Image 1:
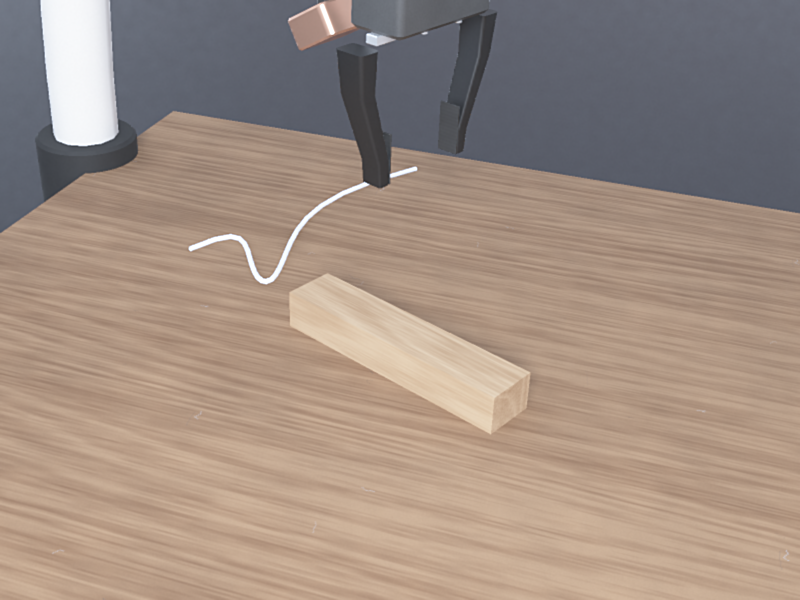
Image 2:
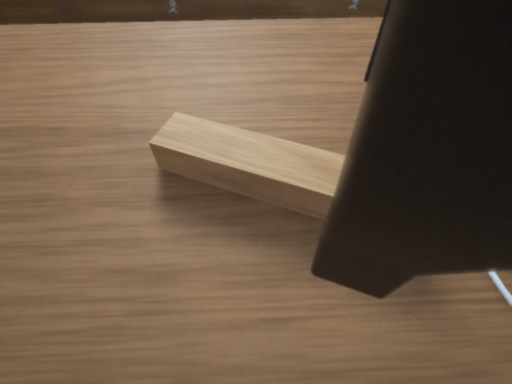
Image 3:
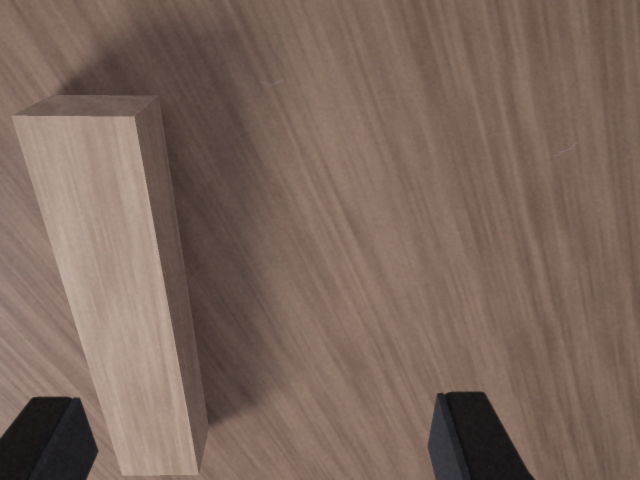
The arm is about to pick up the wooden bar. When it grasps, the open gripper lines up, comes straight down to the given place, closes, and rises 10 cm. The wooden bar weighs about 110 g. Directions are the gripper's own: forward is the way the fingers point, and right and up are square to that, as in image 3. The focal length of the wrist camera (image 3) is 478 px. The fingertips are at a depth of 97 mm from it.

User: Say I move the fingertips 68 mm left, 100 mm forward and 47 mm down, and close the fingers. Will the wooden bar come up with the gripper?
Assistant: Yes
